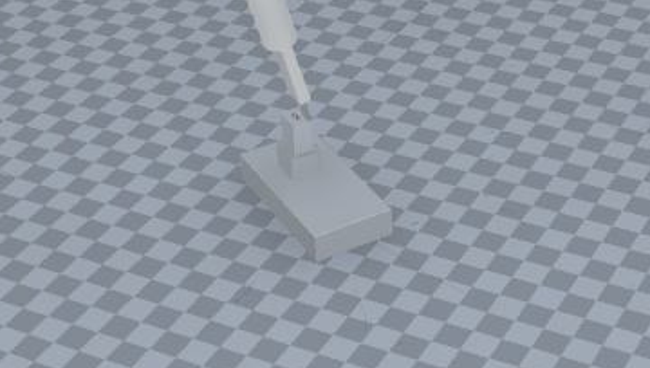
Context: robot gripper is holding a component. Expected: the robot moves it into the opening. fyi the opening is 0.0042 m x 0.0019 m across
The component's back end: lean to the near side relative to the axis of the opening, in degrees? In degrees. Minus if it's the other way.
+12

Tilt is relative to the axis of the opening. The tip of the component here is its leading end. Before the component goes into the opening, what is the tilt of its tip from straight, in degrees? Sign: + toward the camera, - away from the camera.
-12°

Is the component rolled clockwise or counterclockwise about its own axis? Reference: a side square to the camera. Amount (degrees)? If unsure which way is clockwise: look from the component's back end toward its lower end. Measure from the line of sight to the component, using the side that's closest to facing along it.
Hard to tell from this view: probably between 36 deg clockwise and 24 deg counterclockwise. I'd look again from closer, or from another side.

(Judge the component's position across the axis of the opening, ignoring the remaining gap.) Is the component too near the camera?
Yes

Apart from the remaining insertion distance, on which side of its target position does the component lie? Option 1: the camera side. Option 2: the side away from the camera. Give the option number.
1

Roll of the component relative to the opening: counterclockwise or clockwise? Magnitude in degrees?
Unclear from this view: somewhere between 30 deg clockwise and 30 deg counterclockwise. I'd look again from closer, or from another side.

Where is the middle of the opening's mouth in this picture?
(295, 116)

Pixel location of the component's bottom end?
(307, 119)

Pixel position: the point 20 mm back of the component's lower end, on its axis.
(290, 68)

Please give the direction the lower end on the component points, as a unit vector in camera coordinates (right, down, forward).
[0.19, 0.74, 0.65]

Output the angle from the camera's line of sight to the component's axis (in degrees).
47

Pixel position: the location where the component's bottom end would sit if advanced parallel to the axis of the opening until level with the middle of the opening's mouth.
(312, 176)

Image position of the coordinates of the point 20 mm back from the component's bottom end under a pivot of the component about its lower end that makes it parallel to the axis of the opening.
(302, 57)
